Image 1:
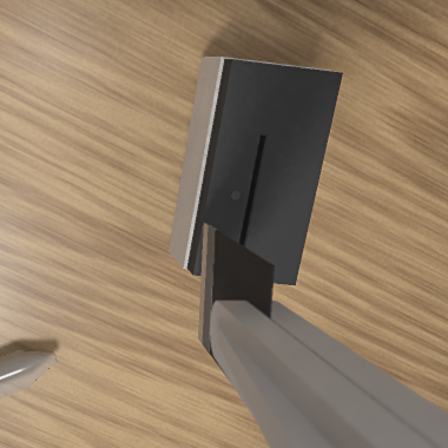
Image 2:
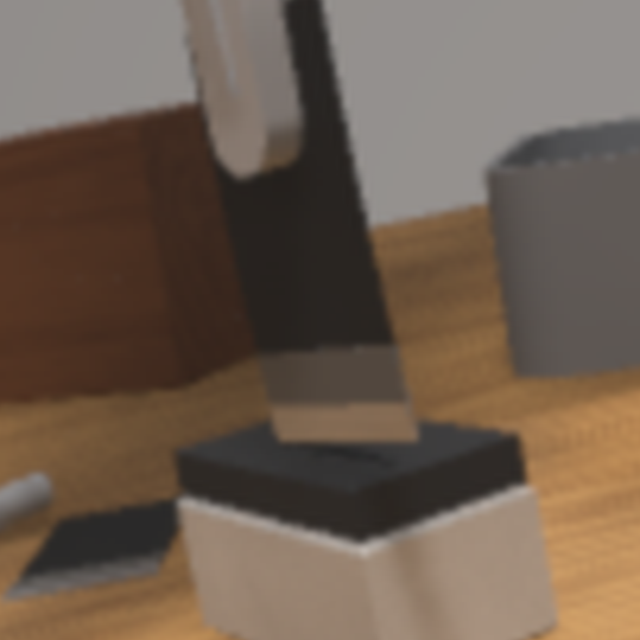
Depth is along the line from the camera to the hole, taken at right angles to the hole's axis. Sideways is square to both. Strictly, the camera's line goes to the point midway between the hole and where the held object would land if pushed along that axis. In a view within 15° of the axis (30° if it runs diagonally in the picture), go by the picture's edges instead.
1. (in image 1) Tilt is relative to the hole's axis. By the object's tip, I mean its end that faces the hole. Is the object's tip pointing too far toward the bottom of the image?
Yes
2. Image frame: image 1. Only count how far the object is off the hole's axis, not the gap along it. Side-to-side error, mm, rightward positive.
-11 mm
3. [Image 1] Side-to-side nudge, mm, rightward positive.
11 mm
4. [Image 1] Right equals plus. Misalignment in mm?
-11 mm
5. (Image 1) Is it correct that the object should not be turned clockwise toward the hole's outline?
No
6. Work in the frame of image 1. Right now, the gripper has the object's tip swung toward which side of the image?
Right
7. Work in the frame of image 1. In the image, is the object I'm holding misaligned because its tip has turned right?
Yes
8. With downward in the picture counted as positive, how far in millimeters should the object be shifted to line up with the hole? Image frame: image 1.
-17 mm
